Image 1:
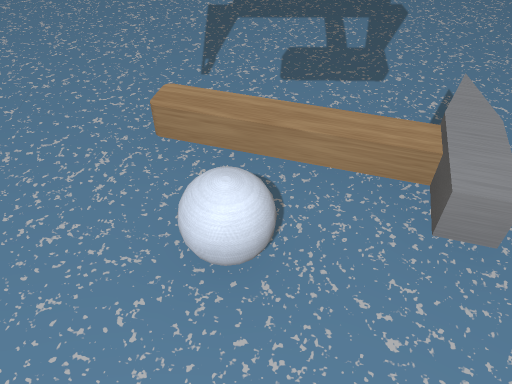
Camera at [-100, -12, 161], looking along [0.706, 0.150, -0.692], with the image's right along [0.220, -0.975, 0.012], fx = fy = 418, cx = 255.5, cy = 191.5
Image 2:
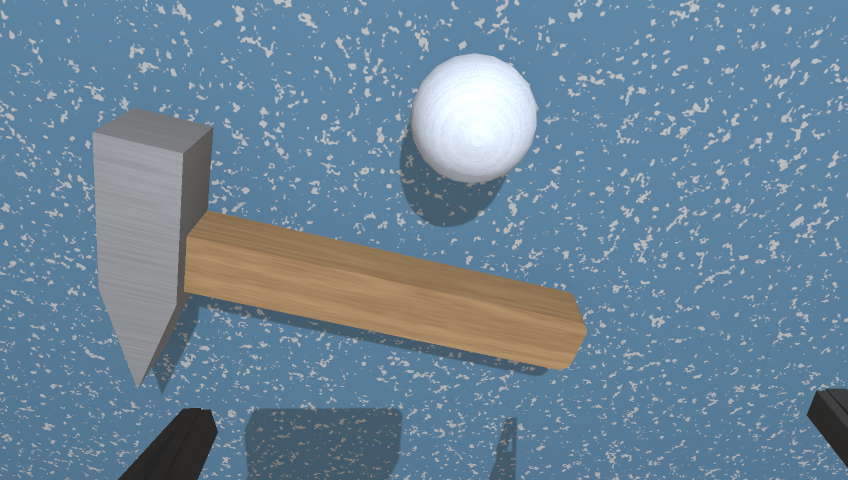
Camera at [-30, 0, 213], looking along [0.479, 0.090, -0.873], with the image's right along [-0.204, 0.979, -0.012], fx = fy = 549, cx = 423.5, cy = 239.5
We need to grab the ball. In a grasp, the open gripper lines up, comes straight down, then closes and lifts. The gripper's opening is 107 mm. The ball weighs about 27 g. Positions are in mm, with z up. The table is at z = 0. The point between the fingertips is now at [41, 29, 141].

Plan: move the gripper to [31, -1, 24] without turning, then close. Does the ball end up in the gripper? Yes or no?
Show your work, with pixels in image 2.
Open fingertips: [241, 131] and [543, 117]
Their height above the table: 24 mm
Way in: clear.
The fingers overlap it by 20 mm from their tips.
Width at the pads: 43 mm
Once gripped, the pads press on it about 10° from head-on.
Weight: about 27 g
Center of mass: [473, 120], 1 mm horizontally from the middle of where it's gripped
The pads can hold that.
Answer: Yes

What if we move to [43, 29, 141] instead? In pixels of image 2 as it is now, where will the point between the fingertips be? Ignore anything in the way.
[504, 417]

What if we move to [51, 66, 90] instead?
[603, 315]

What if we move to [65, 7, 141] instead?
[365, 479]
